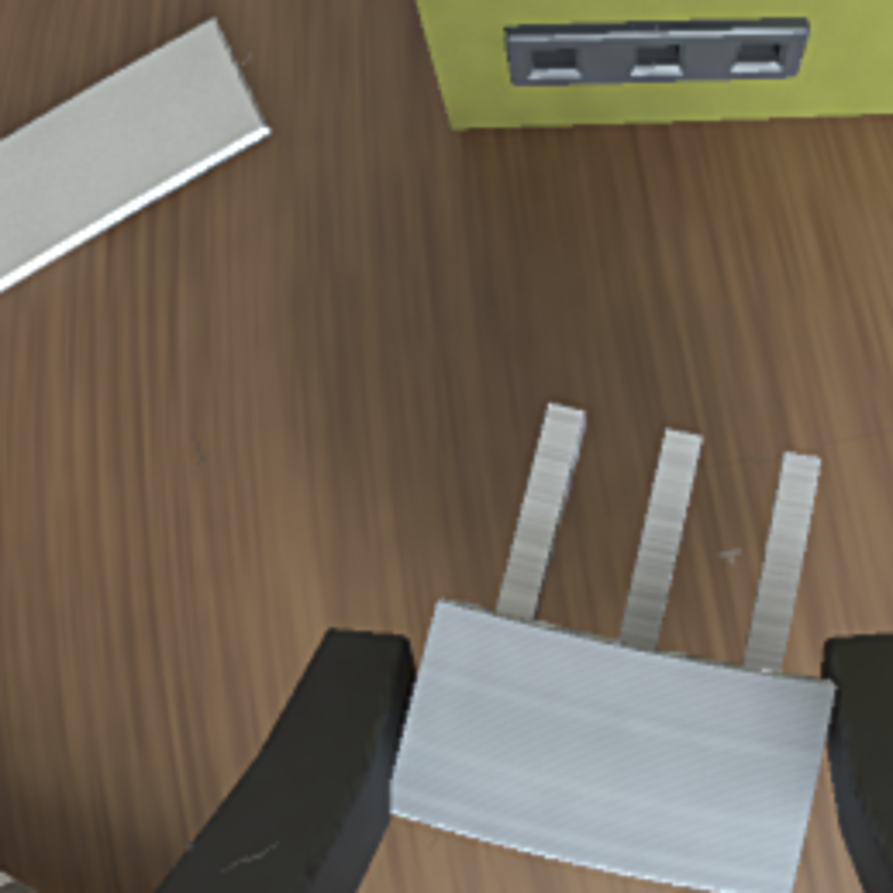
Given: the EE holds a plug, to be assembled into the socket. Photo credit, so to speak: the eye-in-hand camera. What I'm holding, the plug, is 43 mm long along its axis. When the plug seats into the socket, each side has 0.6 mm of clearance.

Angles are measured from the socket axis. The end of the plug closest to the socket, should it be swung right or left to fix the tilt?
It should be swung left.

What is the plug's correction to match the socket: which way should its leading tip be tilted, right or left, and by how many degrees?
Left, 15.9 degrees

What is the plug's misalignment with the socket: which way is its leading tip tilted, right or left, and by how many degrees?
Right, 15.9 degrees

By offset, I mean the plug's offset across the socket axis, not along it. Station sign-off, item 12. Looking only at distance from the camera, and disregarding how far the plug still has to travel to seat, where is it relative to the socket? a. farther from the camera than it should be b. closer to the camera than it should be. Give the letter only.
a
